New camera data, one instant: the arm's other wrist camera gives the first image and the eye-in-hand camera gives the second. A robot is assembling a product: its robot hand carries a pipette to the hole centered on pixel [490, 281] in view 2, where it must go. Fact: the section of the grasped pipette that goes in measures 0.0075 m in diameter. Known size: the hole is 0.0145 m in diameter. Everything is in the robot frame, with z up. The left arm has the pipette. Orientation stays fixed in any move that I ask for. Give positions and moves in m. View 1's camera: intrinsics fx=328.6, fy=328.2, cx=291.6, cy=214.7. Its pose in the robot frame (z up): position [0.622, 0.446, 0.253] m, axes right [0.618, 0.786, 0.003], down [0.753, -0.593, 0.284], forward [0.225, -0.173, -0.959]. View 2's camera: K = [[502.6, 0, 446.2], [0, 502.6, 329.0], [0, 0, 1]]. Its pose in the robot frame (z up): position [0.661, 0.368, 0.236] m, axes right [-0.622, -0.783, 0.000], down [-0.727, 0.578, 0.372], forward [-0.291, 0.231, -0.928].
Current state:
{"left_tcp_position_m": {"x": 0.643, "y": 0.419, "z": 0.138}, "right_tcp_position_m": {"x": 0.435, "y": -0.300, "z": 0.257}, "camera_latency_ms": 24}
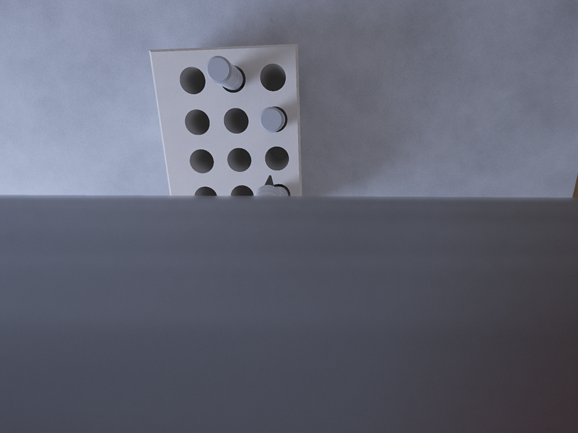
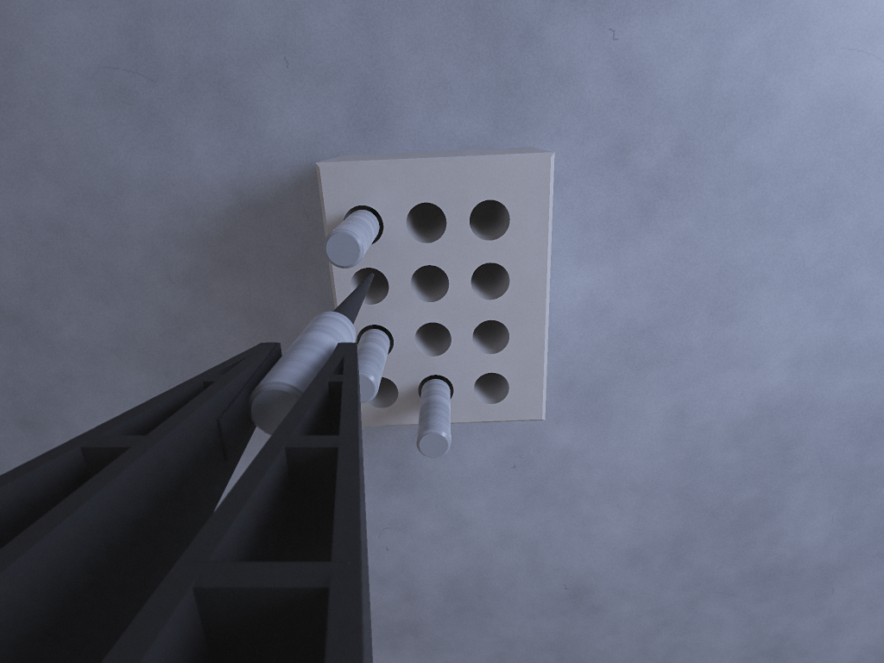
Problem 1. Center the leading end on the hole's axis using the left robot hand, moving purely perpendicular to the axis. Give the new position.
{"x": 0.612, "y": 0.390, "z": 0.138}
